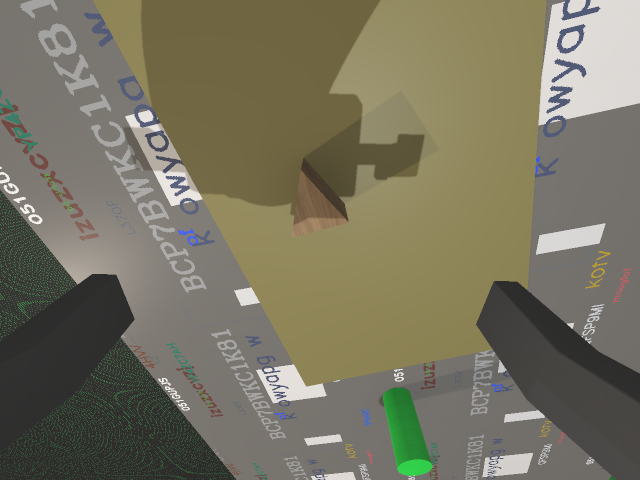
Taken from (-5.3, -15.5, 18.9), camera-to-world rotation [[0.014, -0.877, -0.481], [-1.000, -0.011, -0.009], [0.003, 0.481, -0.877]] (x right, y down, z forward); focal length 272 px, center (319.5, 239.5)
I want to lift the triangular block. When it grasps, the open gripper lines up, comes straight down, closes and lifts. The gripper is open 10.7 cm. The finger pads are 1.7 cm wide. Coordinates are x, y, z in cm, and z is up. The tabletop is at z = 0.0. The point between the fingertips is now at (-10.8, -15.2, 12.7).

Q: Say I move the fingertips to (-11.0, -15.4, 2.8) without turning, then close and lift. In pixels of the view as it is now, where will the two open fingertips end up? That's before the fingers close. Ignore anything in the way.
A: (229, 193) and (402, 197)

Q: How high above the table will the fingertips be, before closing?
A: 2.8 cm

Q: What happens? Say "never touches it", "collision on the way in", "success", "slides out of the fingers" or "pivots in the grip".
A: success

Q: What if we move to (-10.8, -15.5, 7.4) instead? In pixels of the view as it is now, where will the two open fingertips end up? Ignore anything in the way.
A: (202, 223) and (431, 227)

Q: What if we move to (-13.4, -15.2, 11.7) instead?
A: (164, 333) and (450, 337)
